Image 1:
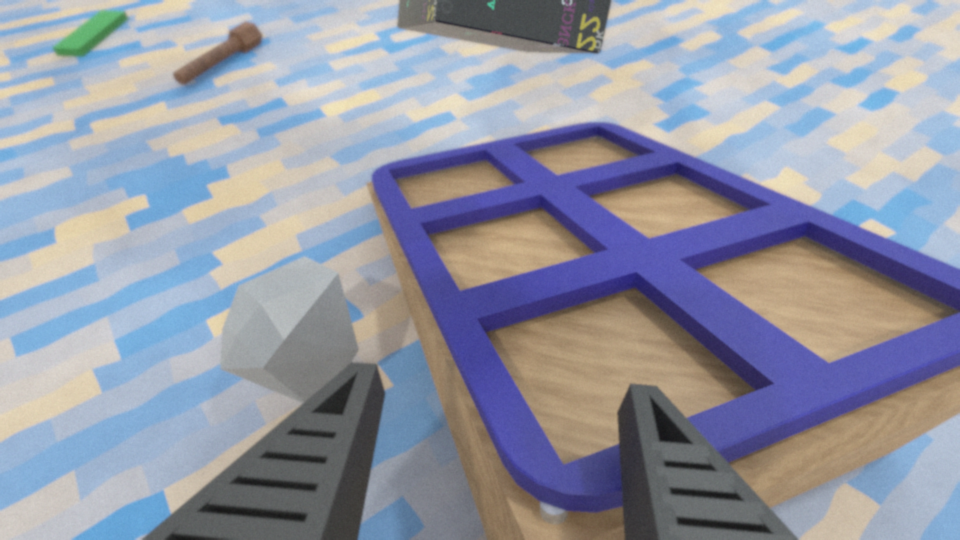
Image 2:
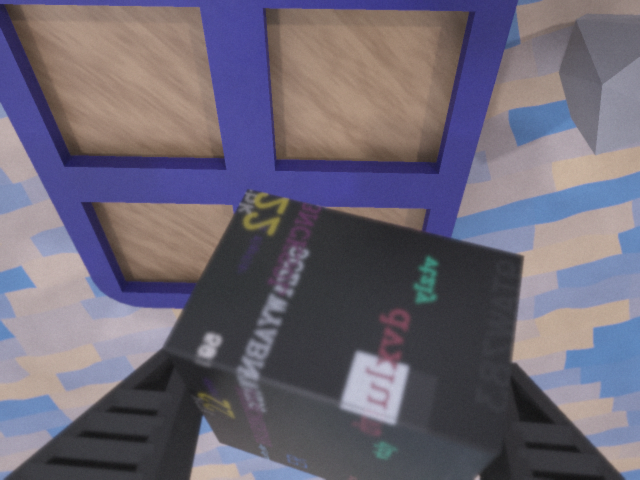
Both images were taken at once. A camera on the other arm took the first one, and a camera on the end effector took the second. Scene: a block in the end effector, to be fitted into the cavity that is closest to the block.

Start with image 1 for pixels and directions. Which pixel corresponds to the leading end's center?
(490, 40)

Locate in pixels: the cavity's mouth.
(506, 235)

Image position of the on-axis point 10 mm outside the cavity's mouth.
(504, 207)

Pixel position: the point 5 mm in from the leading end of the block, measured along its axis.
(493, 19)

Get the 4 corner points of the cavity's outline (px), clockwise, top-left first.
(420, 223), (540, 194), (608, 249), (460, 290)

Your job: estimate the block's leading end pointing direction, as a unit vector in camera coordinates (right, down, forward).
[-0.15, 0.92, 0.35]

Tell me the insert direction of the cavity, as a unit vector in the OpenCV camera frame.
[0.09, 0.84, 0.53]

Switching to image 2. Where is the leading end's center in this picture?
(370, 291)

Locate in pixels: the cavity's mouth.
(362, 101)

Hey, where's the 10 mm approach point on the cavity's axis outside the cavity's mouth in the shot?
(363, 125)

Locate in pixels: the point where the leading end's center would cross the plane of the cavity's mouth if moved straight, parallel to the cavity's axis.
(361, 107)

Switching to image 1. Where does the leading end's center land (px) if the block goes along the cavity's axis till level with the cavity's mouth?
(505, 233)

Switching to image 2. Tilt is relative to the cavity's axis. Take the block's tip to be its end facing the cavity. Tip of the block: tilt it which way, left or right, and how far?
17° to the left

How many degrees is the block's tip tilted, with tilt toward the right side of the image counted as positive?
17°

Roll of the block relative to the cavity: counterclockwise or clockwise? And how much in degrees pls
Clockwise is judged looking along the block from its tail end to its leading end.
0°

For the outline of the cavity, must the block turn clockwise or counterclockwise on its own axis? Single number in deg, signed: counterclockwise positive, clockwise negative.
0

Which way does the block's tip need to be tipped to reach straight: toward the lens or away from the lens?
Away from the lens, by 4°.

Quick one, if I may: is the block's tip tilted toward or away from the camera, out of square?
Toward

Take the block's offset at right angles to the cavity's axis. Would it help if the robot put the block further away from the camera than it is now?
No

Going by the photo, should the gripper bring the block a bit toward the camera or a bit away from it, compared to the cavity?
A bit toward the camera, 1.6 mm.

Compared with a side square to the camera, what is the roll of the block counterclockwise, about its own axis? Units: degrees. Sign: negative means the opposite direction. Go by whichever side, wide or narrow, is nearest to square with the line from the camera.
5

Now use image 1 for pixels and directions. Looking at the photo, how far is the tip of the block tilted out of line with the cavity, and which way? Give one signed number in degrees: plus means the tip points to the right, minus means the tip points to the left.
-14°

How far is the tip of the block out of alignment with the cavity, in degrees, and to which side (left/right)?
14 degrees, left
